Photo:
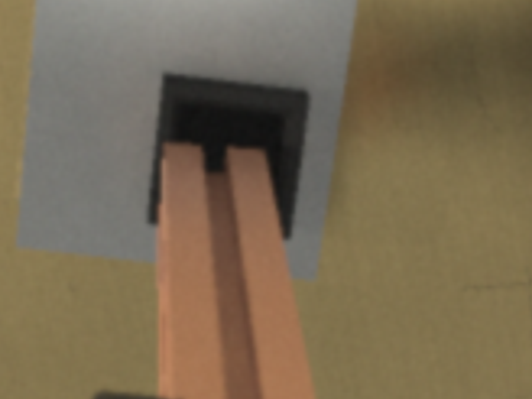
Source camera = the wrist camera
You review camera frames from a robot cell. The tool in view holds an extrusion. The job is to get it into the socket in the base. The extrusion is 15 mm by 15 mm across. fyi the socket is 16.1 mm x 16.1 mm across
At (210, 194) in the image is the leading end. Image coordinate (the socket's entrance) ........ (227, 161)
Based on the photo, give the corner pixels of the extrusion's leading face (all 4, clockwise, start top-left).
(164, 143), (263, 150), (254, 243), (157, 236)
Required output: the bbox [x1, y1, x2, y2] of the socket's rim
[169, 103, 287, 218]
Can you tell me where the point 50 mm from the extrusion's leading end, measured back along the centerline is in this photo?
(224, 329)
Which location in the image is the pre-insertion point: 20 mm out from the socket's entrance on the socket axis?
(230, 194)
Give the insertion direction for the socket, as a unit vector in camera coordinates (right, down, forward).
[-0.05, -0.34, 0.94]
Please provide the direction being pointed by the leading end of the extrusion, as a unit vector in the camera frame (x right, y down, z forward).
[-0.08, -0.42, 0.90]
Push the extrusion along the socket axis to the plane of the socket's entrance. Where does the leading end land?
(210, 189)
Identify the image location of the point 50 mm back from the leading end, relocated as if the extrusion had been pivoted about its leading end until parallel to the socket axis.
(213, 295)
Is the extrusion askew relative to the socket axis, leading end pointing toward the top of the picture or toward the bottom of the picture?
Up
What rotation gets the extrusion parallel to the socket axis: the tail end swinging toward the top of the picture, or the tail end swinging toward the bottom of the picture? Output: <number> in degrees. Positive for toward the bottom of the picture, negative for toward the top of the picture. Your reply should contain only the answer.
-5.2
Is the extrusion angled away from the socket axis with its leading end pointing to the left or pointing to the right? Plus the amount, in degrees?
Left, 1.4 deg
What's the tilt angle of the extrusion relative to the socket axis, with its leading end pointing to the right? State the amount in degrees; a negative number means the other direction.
-1.4
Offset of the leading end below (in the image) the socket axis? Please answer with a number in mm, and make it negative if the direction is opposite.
4
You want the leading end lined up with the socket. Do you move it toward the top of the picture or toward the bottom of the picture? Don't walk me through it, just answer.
Up
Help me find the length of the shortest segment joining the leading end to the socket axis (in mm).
5 mm
